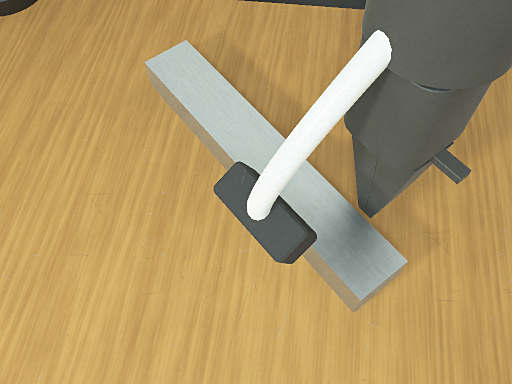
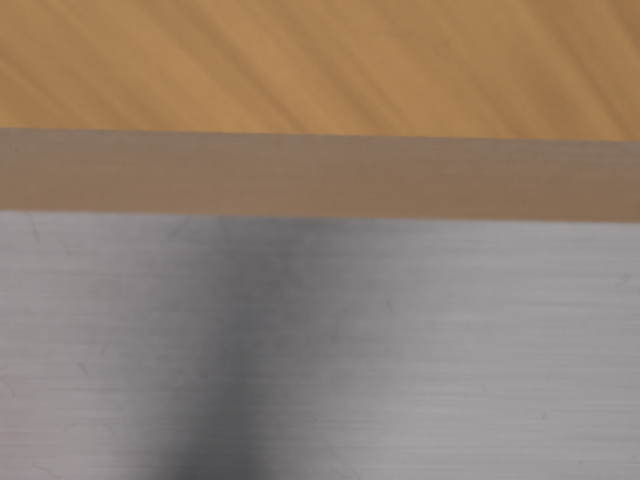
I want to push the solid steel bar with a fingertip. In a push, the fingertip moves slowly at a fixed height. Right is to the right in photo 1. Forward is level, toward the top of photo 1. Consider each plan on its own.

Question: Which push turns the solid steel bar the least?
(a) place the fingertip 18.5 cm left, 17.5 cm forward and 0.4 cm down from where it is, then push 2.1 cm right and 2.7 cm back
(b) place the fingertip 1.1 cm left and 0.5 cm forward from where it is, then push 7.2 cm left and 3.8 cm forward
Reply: (a)

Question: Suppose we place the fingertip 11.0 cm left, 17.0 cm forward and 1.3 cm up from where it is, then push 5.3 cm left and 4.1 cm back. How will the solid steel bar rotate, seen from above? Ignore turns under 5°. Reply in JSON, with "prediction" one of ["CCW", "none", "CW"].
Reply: {"prediction": "CCW"}

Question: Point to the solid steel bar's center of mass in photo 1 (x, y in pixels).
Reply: (259, 159)
